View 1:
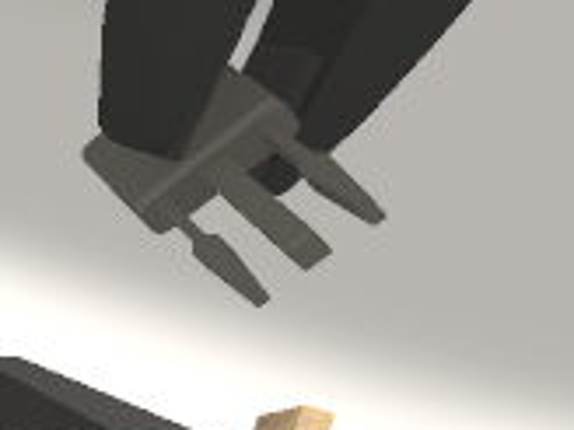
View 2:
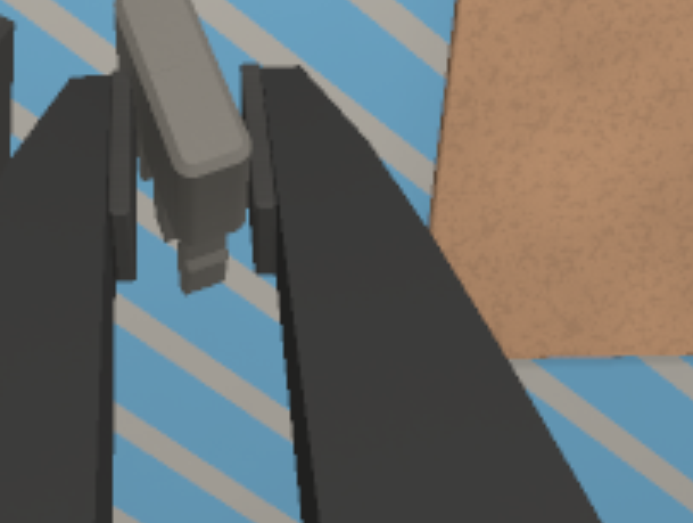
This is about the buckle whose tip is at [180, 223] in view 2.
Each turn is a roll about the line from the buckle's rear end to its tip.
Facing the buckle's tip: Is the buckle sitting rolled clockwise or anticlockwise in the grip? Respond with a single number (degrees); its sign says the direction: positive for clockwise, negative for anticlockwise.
17.4
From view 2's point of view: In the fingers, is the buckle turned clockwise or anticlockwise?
Anticlockwise
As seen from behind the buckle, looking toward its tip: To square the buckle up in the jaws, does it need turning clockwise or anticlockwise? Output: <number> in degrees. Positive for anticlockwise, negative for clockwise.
-17.4
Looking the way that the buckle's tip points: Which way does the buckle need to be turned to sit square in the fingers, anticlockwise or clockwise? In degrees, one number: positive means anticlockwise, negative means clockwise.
-17.4
